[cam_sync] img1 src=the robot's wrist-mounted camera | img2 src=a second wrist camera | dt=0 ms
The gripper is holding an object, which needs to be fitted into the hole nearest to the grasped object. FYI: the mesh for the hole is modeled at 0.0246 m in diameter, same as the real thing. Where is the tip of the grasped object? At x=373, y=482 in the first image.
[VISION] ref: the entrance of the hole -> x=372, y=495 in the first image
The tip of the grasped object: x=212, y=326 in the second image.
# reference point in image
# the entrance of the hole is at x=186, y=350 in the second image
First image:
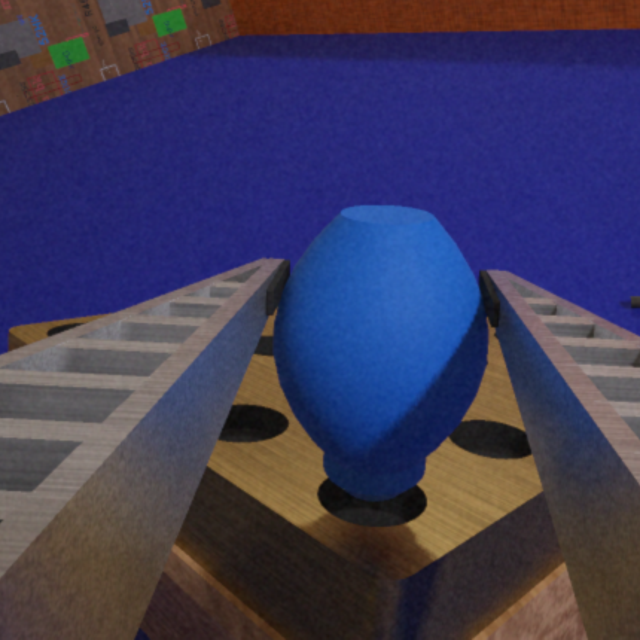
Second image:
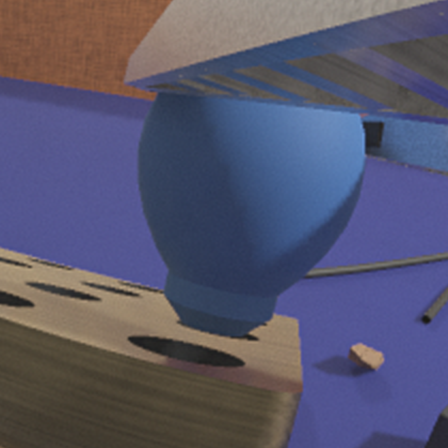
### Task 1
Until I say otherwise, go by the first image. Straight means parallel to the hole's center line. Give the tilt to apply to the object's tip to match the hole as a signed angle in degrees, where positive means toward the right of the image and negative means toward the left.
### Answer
-2°

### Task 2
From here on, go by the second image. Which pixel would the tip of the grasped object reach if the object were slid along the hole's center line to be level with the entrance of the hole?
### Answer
x=204, y=359

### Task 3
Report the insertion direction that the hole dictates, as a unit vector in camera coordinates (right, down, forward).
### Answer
[-0.22, 0.96, -0.17]

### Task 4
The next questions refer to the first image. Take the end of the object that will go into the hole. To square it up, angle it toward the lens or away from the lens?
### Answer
Toward the lens

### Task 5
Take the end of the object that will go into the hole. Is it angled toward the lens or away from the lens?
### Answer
Away from the lens

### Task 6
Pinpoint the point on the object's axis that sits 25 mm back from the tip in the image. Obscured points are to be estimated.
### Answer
x=379, y=371

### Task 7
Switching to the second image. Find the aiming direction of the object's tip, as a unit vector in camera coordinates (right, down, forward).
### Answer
[-0.23, 0.97, -0.07]

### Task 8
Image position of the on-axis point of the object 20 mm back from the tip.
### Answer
x=237, y=225

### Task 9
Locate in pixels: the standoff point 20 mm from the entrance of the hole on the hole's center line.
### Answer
x=208, y=255

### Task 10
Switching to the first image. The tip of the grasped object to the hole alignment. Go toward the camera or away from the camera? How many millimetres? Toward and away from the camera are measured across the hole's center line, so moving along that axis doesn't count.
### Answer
7.2 mm away

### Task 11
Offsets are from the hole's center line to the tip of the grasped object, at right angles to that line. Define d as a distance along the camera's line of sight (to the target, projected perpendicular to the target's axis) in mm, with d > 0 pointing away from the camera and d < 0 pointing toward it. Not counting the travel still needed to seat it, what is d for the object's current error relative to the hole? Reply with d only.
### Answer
-7.2

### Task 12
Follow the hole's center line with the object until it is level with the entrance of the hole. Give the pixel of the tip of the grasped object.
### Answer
x=370, y=513

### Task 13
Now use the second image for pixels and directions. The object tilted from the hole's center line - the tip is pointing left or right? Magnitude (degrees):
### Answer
1° left

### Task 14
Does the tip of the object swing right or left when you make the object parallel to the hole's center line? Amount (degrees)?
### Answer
1° right
